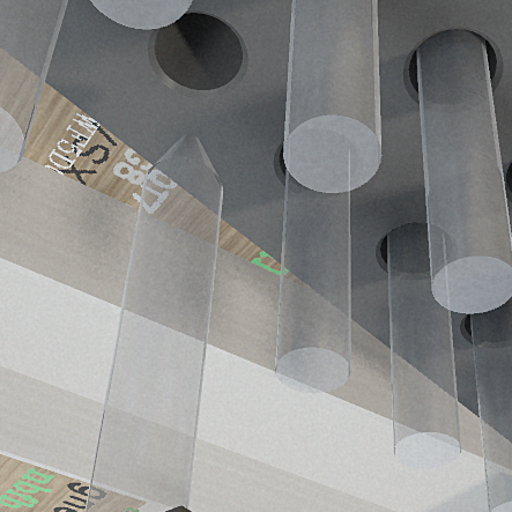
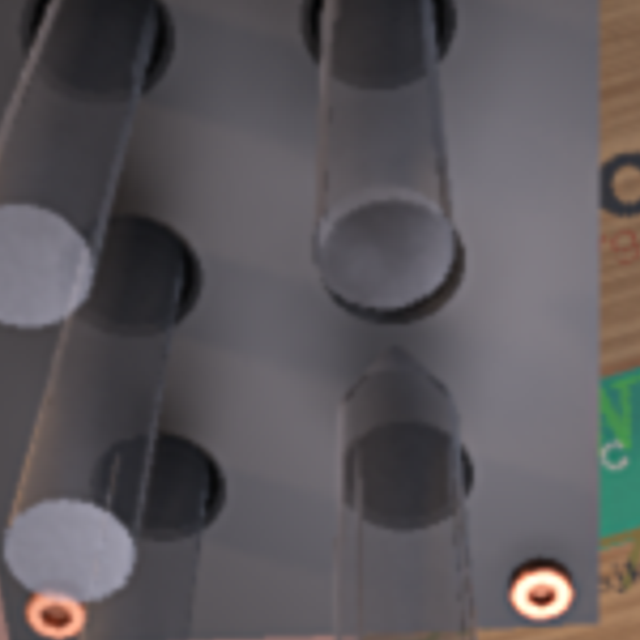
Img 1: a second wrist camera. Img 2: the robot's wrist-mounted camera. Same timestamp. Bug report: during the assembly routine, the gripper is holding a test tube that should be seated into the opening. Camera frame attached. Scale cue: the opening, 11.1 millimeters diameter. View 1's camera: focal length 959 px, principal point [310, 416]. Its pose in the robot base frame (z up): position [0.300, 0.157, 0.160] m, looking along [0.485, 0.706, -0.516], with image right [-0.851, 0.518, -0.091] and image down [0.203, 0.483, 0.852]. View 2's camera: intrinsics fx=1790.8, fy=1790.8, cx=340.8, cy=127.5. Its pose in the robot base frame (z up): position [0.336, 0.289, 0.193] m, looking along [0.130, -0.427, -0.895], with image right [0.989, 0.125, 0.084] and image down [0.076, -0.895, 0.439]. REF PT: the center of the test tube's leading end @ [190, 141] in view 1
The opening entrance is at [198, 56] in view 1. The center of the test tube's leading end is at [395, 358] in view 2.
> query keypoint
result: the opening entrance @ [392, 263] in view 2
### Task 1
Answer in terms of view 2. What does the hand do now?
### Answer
It's lined up and straight, so slide it straight in.
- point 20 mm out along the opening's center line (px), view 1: [182, 163]
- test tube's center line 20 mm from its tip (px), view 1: [172, 268]
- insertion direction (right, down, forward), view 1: [0.02, -0.82, 0.57]
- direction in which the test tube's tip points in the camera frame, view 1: [0.02, -0.82, 0.57]
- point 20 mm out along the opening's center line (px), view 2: [396, 397]
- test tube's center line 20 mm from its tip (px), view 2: [401, 522]
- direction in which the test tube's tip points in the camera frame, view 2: [0.01, -0.44, 0.90]
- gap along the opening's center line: 15.6 mm
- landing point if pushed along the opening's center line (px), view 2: [392, 256]
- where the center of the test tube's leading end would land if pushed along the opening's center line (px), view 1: [201, 60]
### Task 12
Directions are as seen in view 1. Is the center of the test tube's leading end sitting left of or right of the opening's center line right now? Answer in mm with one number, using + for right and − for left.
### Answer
0.5
